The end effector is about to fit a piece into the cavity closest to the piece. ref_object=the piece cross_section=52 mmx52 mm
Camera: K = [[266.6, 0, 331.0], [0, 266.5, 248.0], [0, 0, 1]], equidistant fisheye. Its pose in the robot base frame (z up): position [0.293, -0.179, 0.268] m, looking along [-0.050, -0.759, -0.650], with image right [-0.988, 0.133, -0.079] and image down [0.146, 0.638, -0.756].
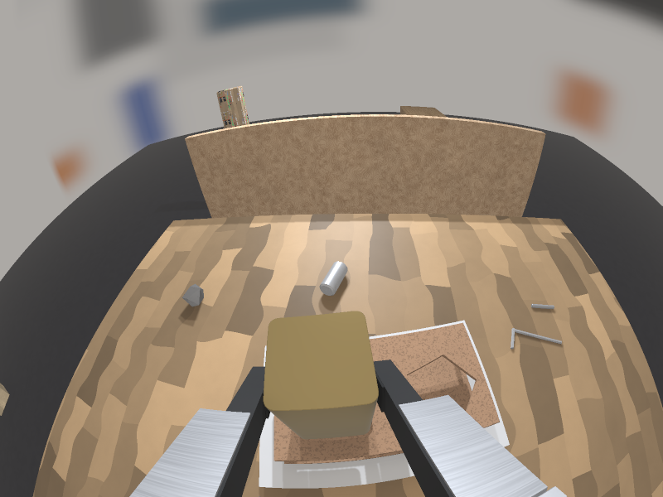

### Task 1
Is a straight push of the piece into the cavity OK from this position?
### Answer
No. Move the piece 1.1 mm right. Then guide it straight in.
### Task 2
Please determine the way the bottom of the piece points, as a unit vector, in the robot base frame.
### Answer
[0.00, 0.00, -1.00]
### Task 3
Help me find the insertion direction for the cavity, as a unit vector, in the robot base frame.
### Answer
[0.00, 0.00, -1.00]
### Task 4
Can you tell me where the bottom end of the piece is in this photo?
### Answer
[331, 405]
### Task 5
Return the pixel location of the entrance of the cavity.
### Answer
[333, 406]
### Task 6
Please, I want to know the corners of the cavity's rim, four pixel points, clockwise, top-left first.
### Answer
[298, 378], [364, 372], [373, 435], [299, 441]
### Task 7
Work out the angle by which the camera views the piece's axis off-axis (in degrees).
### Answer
16°
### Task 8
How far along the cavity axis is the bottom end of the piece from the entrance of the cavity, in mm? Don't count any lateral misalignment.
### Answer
Can't tell exactly at this size: probably 0 to 19 mm. A closer look would settle it.
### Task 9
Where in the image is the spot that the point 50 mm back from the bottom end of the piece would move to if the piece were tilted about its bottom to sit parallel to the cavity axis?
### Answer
[325, 383]
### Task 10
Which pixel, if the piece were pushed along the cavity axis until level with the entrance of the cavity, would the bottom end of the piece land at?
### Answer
[332, 407]
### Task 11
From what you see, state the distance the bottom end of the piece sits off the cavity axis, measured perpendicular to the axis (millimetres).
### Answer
1.2 mm
